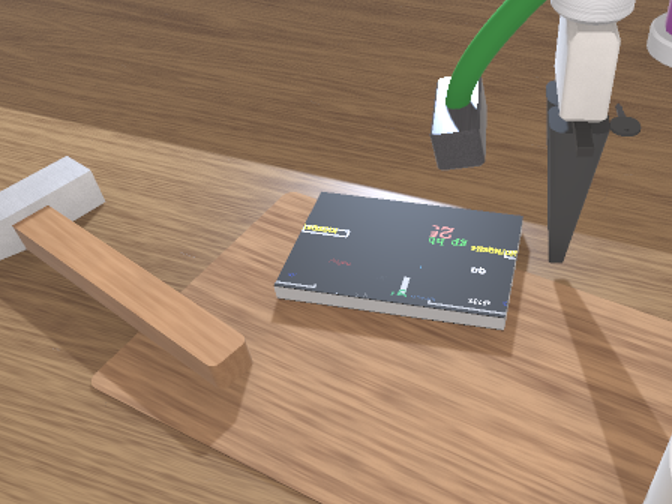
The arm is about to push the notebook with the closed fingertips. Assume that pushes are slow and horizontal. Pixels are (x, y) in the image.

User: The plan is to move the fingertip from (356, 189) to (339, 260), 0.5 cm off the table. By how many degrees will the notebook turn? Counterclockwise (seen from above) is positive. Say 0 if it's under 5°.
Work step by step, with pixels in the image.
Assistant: In the image, it goes mostly down.
The center of mass is at (405, 255).
The push's line passes left of the center of mass.
Pushing down, left of the center of mass, turns it counterclockwise.
Answer: 32
